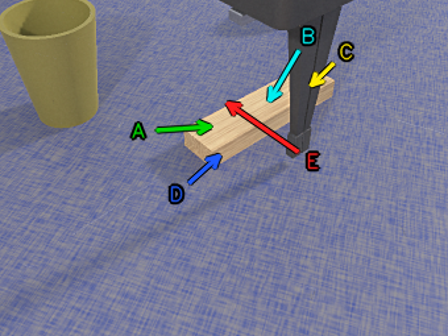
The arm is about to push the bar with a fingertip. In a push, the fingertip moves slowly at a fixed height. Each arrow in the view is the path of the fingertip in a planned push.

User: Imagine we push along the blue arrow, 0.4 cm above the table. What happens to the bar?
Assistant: It slides along with almost no turn.
